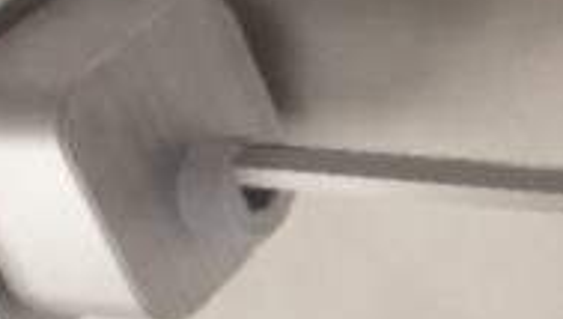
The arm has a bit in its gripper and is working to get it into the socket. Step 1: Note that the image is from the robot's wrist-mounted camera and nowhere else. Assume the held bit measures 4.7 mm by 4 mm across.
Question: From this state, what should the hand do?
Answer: Turn the bit 3° clockwise, as seen from its tail end. Shift the bit 2.4 mm toward the bottom of the picture and 2.9 mm further from the camera. Then slide it straight in.

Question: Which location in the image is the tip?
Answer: (245, 163)

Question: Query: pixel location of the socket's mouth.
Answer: (261, 187)

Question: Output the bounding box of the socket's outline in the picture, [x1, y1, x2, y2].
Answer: [244, 164, 278, 210]

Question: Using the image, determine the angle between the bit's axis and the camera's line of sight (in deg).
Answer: 48

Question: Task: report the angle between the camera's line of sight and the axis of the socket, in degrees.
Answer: 48

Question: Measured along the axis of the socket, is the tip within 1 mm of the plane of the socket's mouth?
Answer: yes

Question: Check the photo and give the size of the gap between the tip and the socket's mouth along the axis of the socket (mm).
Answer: 0.2

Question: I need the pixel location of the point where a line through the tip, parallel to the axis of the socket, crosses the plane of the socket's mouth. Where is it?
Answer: (243, 163)
